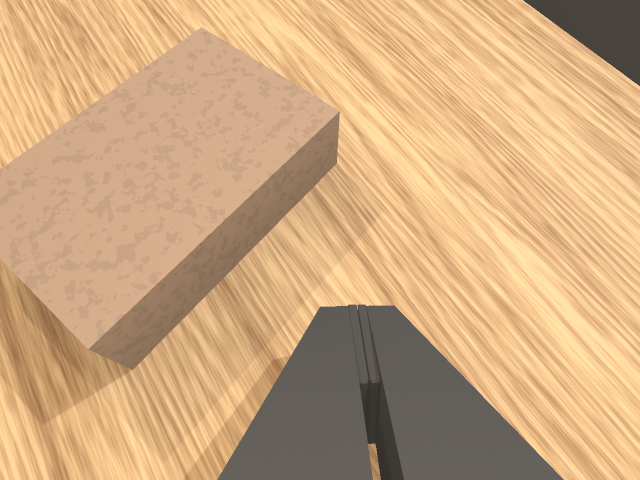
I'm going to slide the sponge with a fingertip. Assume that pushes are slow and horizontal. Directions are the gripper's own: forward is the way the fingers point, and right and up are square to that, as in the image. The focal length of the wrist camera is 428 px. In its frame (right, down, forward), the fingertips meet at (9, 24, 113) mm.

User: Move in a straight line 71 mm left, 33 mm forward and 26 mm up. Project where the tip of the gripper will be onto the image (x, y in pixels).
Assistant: (116, 200)

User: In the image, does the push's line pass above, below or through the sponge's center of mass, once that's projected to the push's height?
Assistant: Below it

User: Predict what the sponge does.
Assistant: It slides, and turns clockwise by about 40° (seen from above).
